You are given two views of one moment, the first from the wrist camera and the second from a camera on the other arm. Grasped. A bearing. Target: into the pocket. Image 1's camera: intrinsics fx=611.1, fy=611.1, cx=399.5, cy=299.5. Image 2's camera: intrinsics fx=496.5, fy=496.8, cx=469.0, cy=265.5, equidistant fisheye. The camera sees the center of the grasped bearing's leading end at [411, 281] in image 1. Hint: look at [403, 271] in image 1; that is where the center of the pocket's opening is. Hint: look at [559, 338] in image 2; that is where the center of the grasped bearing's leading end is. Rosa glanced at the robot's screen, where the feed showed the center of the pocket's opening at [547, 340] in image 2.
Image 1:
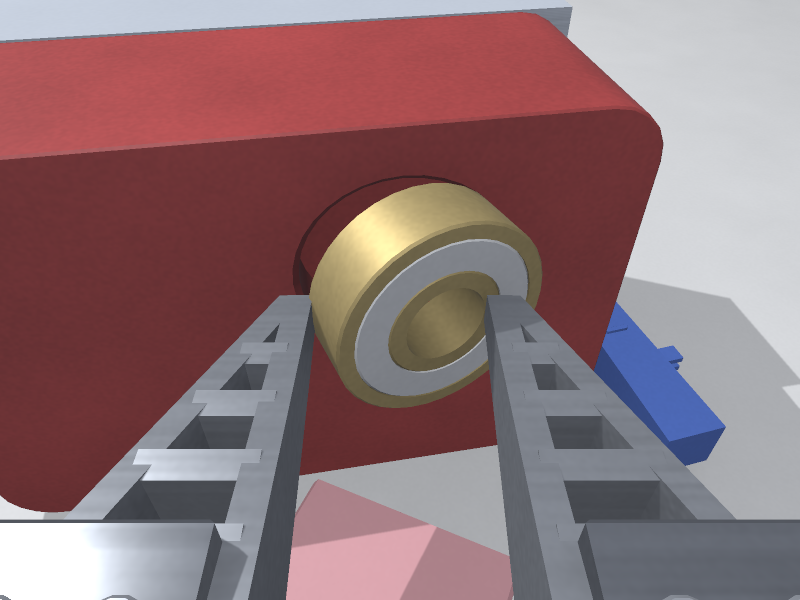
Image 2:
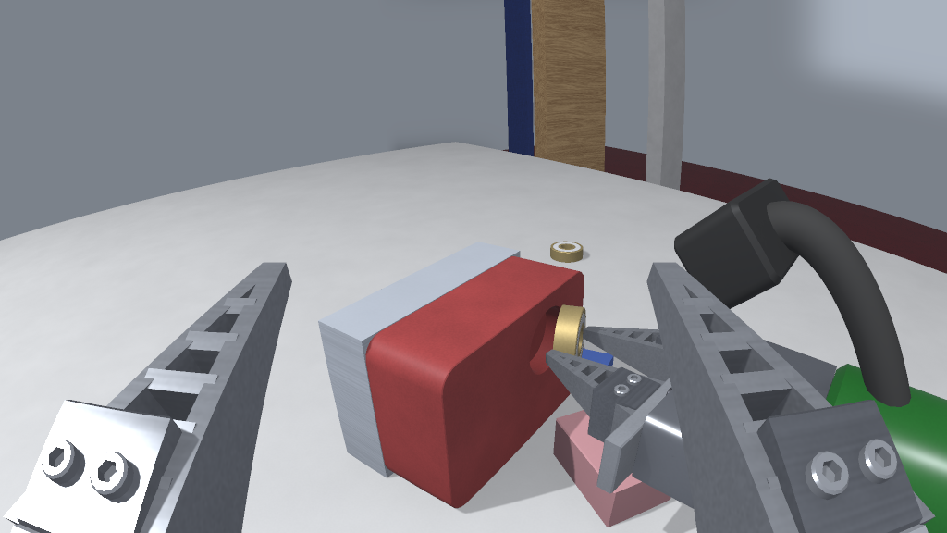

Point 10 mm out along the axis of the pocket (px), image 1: [417, 320]
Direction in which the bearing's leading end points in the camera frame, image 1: [-0.45, -0.59, 0.67]
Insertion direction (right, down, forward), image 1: [-0.18, -0.66, 0.73]
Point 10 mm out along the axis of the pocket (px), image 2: [568, 346]
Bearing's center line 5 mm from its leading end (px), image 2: [571, 339]
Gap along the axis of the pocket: 5.5 mm
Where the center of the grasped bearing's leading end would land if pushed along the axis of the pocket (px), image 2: [548, 334]
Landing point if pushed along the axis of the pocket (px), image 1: [403, 255]

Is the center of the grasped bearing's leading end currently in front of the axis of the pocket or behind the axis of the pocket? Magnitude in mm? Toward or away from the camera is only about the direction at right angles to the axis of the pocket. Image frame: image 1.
In front, 2.7 mm

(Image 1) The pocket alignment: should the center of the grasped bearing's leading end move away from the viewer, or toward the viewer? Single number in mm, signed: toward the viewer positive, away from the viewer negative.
-2.7

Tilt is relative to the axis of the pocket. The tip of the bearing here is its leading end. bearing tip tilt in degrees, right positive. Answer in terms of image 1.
-16.3

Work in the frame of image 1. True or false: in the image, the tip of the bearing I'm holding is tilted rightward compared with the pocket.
False
